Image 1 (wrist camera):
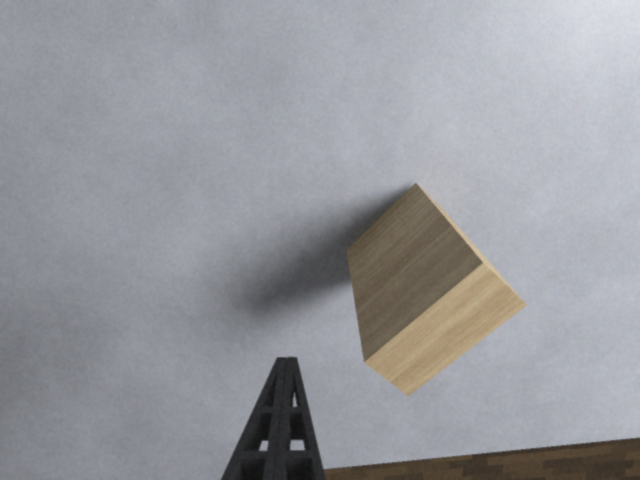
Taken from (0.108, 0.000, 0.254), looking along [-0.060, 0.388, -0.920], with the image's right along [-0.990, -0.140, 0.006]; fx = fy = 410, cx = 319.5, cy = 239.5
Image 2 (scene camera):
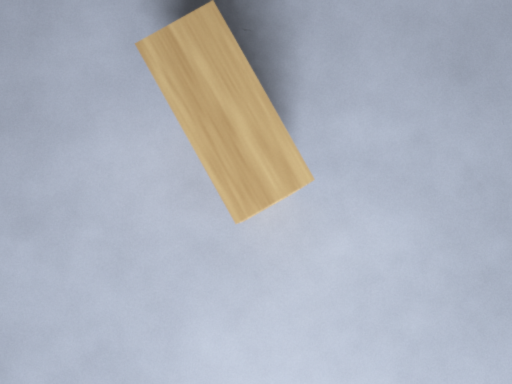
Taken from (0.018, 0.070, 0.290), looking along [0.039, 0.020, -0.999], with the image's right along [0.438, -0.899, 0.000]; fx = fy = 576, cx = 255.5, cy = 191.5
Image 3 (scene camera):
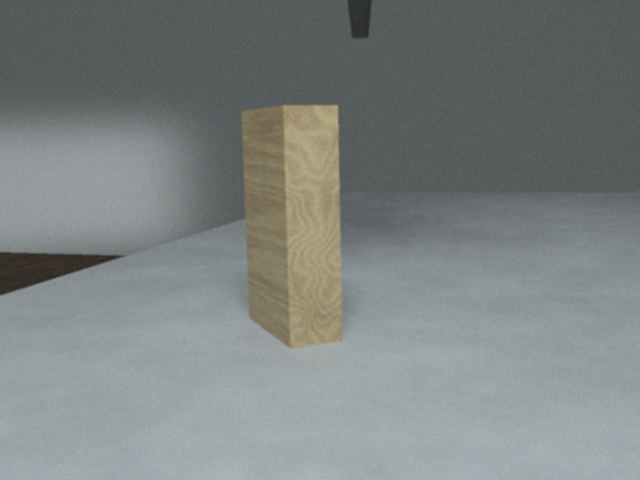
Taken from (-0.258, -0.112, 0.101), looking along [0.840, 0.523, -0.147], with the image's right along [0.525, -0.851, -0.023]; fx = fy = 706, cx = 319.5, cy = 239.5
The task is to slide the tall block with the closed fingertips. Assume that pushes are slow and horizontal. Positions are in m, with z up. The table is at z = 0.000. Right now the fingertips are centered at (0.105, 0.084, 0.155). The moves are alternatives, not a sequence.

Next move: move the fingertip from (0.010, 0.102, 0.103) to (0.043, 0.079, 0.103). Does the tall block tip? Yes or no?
Yes

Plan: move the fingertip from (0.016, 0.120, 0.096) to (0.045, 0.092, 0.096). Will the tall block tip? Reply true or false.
true
